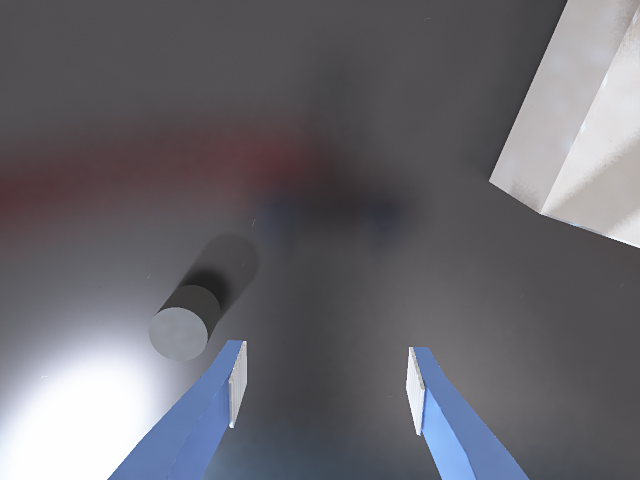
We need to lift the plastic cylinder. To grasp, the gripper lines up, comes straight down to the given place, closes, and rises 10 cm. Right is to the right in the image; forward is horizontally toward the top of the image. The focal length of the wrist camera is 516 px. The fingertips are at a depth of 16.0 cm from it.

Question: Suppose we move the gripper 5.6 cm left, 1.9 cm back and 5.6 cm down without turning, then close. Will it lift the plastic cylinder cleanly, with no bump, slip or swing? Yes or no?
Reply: Yes

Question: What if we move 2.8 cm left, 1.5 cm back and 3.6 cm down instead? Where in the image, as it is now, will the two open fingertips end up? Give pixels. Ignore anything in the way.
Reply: (193, 348) and (321, 353)

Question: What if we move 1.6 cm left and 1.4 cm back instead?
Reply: (199, 400) and (355, 406)

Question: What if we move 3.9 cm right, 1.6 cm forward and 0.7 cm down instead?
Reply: (372, 307) and (533, 312)
